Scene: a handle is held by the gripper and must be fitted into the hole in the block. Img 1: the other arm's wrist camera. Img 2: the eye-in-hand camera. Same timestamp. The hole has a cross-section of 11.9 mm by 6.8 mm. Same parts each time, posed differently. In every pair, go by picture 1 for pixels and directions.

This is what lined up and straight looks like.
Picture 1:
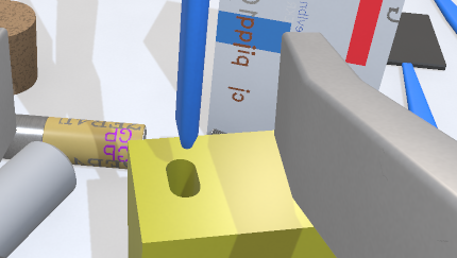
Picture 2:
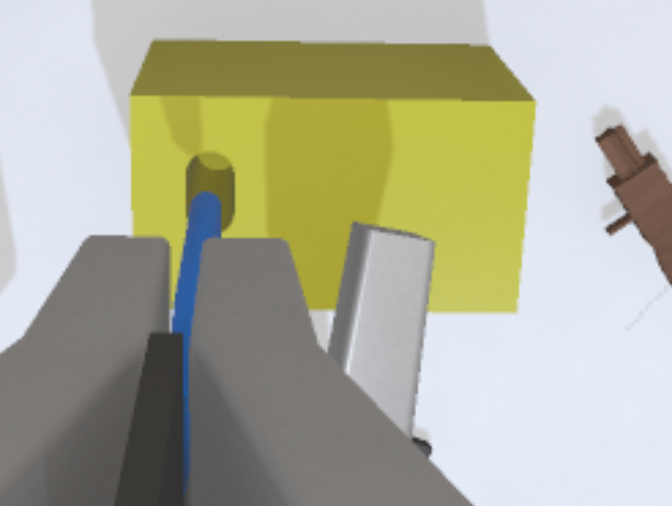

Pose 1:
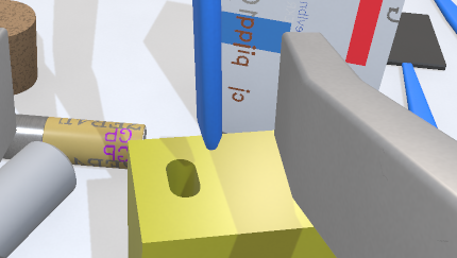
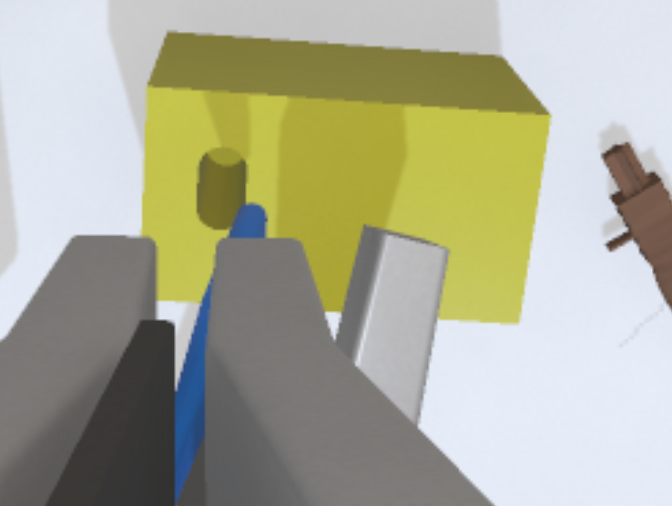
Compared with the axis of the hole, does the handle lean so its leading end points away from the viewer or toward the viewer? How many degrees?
0°
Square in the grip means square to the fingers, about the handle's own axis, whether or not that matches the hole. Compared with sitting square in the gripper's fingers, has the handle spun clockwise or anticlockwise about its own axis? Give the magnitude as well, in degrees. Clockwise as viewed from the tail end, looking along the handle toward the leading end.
0°
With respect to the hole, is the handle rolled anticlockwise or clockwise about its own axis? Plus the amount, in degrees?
anticlockwise, 3°
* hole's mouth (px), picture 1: (183, 177)

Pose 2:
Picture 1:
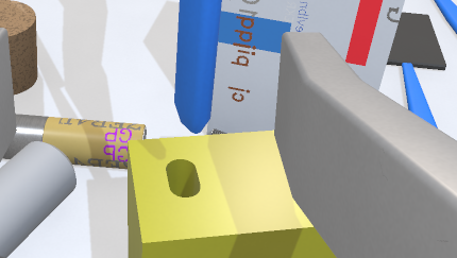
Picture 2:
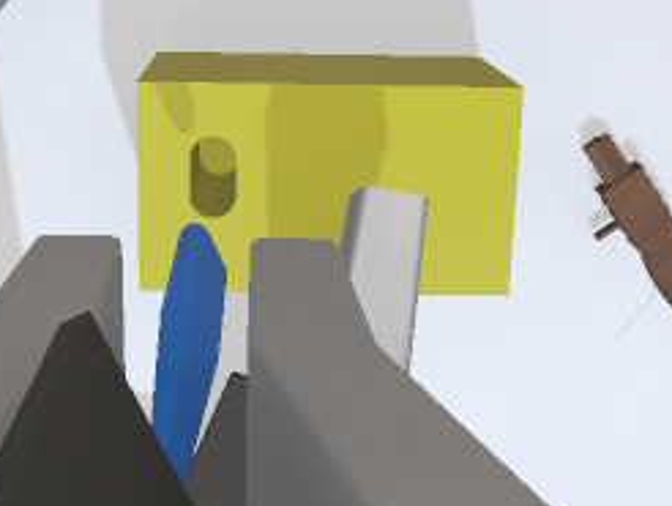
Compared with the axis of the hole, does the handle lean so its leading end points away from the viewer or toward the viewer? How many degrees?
0°
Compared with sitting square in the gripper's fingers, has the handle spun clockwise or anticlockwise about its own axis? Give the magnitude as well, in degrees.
anticlockwise, 26°
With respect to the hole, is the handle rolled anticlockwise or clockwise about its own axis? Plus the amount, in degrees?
anticlockwise, 26°
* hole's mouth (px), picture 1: (183, 177)

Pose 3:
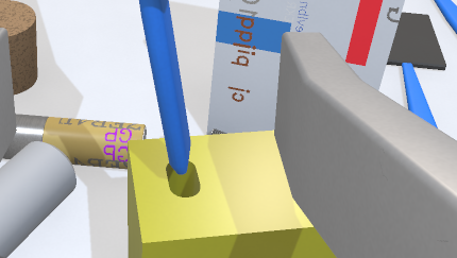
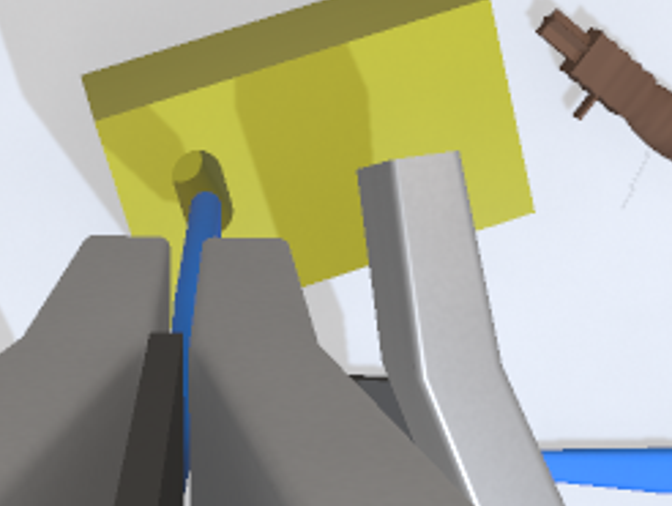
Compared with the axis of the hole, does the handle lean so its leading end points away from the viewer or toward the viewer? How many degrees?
away, 3°
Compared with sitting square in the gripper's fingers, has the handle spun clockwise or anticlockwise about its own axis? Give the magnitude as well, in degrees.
0°
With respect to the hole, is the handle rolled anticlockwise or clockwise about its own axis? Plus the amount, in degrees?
clockwise, 16°
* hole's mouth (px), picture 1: (183, 177)

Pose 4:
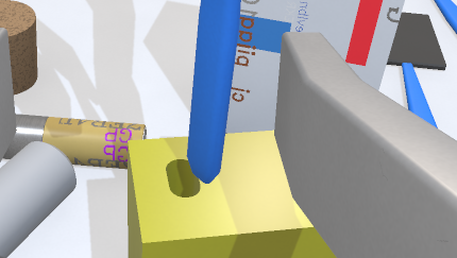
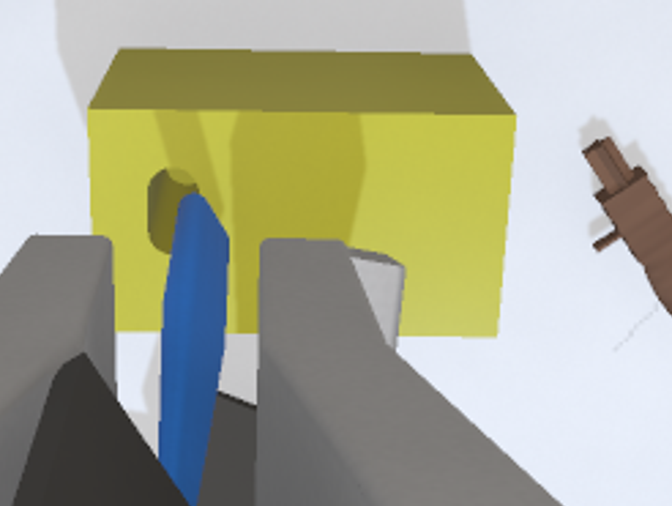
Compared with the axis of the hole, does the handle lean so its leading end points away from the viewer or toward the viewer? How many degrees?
0°
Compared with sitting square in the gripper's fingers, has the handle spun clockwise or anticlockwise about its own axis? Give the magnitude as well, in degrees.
anticlockwise, 31°
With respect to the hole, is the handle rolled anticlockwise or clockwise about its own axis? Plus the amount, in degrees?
anticlockwise, 31°
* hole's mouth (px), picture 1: (183, 177)

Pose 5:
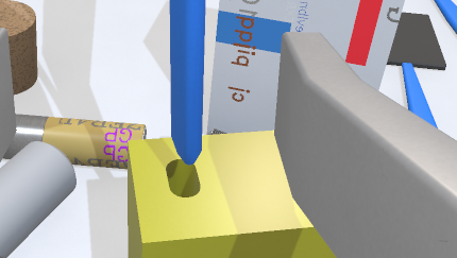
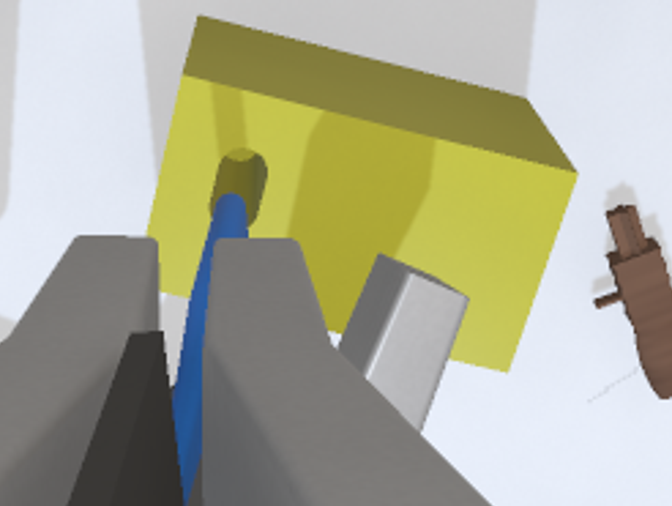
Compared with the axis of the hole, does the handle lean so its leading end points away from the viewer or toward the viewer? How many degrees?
0°
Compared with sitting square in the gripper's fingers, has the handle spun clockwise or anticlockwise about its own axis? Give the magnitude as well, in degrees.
anticlockwise, 6°
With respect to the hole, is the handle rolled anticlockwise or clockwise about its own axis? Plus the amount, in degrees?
anticlockwise, 19°
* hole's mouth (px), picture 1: (183, 177)
